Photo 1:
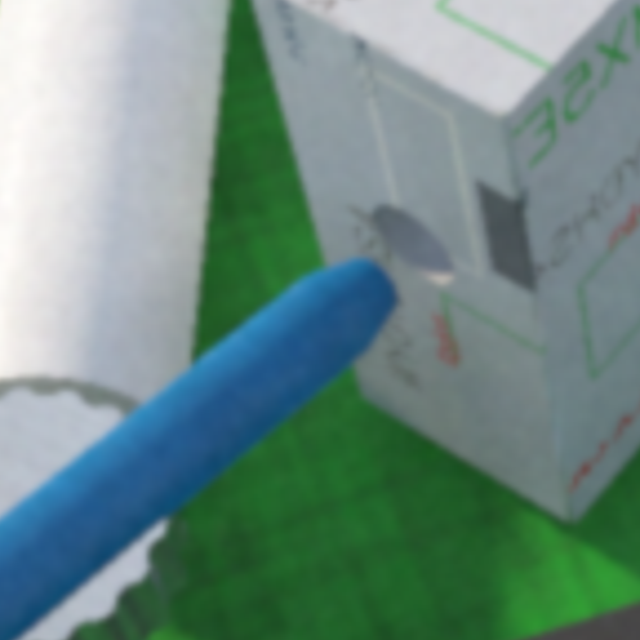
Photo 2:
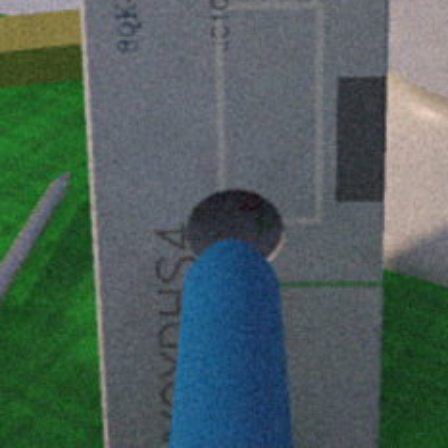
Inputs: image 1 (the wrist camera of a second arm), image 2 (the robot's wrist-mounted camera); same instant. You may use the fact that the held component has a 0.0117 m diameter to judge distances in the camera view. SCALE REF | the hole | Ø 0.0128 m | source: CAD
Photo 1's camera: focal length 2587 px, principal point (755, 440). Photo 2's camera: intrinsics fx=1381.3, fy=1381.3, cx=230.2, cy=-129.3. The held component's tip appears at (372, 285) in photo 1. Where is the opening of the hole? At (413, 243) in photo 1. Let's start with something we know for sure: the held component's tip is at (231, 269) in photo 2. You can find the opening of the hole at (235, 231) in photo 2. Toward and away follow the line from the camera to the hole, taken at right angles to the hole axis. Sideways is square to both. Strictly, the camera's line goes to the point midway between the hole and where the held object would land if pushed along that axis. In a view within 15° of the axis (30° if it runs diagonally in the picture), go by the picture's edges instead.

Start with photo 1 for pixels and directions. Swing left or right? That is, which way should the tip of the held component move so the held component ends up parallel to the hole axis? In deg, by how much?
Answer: Left, 6°

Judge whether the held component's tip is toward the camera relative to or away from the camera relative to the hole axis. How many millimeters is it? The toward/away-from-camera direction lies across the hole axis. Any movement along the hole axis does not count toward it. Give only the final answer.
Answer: Away, 0.7 mm

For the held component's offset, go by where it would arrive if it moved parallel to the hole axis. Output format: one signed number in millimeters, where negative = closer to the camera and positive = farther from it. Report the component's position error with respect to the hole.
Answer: 0.7

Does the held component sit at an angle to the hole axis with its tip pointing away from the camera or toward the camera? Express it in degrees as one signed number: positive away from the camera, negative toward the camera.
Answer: 12
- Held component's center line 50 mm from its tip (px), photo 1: (83, 518)
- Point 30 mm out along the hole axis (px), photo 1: (255, 411)
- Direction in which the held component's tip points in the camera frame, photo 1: [0.55, -0.56, 0.62]
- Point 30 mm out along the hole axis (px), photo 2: (234, 389)
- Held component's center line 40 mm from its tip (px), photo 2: (231, 427)
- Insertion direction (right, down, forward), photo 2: [0.01, -0.33, 0.94]
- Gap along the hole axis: 7.5 mm
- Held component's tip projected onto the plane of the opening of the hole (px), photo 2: (231, 235)
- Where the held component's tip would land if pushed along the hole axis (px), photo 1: (410, 244)
